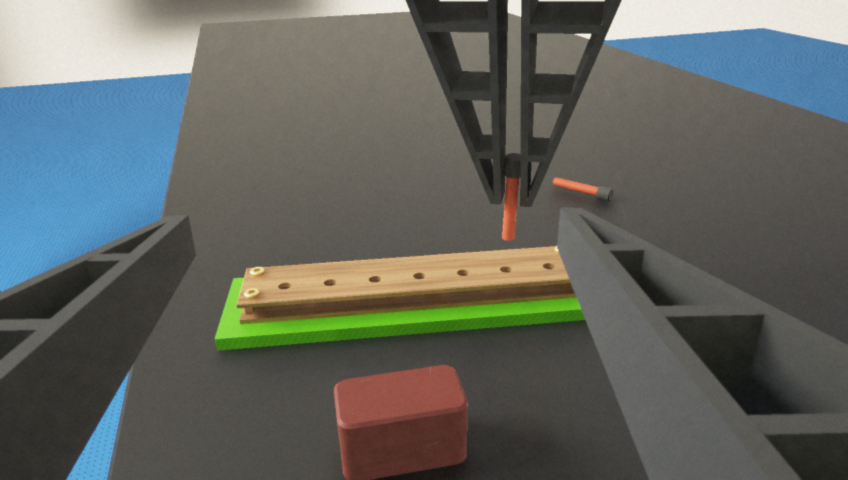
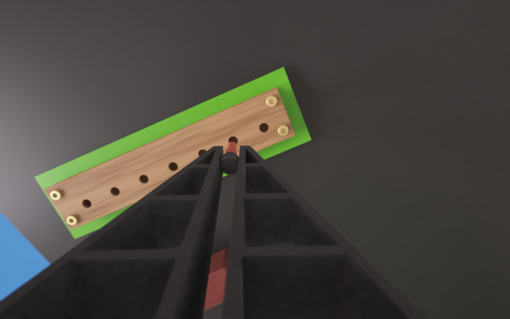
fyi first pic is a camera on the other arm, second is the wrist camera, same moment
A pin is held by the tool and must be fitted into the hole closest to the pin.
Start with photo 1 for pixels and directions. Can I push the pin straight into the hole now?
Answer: Yes. It's lined up and straight, so push it straight in.
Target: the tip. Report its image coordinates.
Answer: (508,237)
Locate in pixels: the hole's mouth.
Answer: (506,269)
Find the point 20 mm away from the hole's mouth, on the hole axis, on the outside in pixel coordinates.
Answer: (508,227)
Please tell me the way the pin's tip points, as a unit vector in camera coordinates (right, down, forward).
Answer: [0.00, 0.88, 0.48]
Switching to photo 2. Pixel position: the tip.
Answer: (232,146)
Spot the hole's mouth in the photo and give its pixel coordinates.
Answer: (233,141)
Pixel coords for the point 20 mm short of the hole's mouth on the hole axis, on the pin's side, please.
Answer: (231,148)
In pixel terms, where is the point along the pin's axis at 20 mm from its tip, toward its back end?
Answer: (230,155)
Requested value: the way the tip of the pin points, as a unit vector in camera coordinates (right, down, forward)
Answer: [-0.05, -0.25, 0.97]
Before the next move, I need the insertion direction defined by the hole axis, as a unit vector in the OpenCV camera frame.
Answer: [-0.03, -0.25, 0.97]
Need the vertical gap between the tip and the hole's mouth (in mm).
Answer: 15
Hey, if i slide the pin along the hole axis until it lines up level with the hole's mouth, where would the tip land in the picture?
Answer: (233,140)
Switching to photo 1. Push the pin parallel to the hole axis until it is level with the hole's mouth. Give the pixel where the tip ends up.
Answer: (506,269)
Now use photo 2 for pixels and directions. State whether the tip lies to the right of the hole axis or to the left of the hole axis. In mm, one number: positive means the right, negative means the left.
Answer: 0
